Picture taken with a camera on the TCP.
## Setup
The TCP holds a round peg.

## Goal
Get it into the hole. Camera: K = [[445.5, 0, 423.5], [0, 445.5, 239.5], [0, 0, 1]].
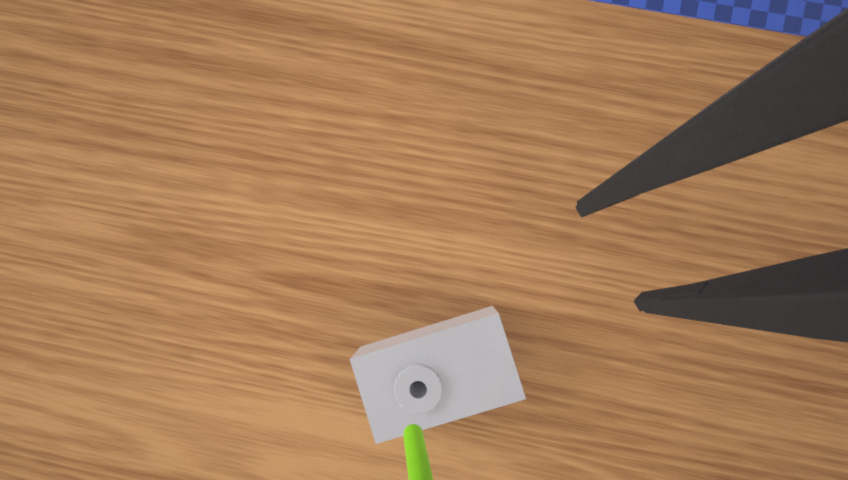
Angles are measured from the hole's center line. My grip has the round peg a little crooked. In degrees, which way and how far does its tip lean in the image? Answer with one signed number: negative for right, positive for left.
8°

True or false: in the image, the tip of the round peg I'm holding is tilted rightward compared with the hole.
False

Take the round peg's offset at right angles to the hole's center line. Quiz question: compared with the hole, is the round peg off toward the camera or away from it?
Away from it

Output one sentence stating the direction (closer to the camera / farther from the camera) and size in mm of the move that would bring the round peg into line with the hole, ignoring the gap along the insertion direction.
Move it 7.8 mm closer to the camera.

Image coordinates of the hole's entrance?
(418, 389)

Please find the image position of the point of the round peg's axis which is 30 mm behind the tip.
(420, 477)

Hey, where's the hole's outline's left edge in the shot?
(409, 388)

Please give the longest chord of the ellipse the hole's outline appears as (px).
18 px

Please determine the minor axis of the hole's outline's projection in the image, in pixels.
17 px

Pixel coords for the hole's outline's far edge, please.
(416, 398)

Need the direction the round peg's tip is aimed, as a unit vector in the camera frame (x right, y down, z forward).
[-0.10, 0.01, 1.00]

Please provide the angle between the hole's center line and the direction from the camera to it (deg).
18°

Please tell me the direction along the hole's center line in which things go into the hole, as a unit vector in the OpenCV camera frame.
[0.05, 0.02, 1.00]

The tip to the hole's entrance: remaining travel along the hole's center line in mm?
23.8 mm

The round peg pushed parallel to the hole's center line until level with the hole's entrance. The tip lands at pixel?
(417, 409)
